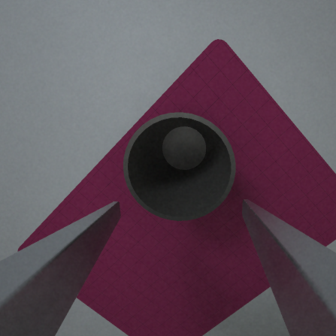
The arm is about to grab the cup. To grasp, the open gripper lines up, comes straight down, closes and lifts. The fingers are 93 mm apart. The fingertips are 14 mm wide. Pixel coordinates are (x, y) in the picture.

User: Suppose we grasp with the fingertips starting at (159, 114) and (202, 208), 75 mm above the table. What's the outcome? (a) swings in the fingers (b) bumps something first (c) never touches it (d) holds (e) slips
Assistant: d
